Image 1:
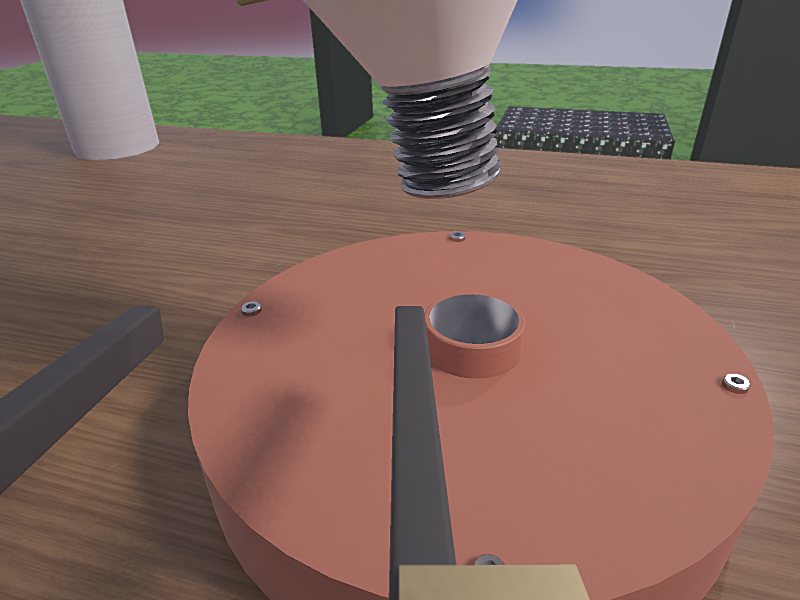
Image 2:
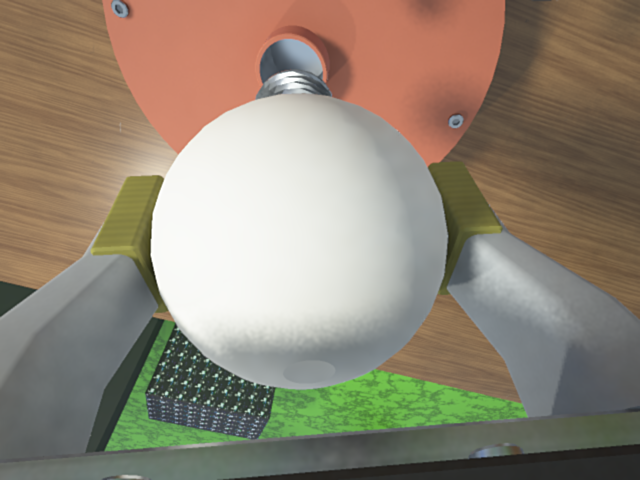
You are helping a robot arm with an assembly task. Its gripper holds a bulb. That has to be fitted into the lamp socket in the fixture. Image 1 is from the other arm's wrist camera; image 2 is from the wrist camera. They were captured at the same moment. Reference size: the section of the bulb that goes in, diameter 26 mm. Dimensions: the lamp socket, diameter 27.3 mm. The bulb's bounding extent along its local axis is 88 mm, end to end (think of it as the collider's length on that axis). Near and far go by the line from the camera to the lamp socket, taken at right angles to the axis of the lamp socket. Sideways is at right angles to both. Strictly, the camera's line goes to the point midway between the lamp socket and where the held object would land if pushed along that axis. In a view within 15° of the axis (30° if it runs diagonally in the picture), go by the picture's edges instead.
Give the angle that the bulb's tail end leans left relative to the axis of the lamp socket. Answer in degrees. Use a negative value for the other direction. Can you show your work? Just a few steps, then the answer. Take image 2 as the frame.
Leading end at [294, 108]
50 mm back along its center line: [300, 211]
If it were straight, that would be at [262, 209]
The difference has a component of 36.1 px right
At about 4.44 px/mm, that's 36.1 / 4.44 = 8.1 mm
Its tail end leans asin(8.1 / 50) = 9° that way, so its leading end points left
Final answer: -9
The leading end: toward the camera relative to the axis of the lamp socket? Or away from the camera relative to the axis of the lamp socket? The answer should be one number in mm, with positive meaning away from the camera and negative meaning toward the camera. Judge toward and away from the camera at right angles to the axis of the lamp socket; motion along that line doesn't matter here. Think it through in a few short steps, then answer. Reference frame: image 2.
Image 2: leading end at [294, 108], lamp socket at [291, 74]
Image 1: leading end at [450, 180], lamp socket at [474, 317]
Let g be the gap along the axis, d the offset away from image 2's camera, and s the offset to the right in image 2
s ≈ 5.5 mm
In image 2 it looks 8.8 mm out along the axis: 0.39 g + 0.92 d - 0.04 s = 8.8
In image 1 it looks 34.0 mm out along the axis: 0.83 g + 0.54 d + 0.14 s = 34.0
Solving: g = 46.5 mm, d = -9.9 mm
Final answer: -9.9
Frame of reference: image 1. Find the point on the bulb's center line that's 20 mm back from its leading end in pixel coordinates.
[437, 97]
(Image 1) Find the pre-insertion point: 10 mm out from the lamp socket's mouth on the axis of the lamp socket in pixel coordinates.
[475, 289]
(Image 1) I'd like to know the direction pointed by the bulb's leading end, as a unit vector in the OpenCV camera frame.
[0.19, 0.83, 0.52]
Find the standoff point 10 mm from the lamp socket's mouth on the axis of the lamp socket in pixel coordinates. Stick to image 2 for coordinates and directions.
[287, 83]
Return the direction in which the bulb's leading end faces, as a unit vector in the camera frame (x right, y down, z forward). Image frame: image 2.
[-0.07, -0.71, 0.70]
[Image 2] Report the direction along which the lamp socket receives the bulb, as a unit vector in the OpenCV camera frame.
[0.10, -0.70, 0.70]
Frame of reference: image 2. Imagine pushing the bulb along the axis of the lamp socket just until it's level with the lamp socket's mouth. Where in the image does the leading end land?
[311, 57]
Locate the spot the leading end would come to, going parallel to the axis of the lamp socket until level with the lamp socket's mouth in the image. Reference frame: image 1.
[446, 330]
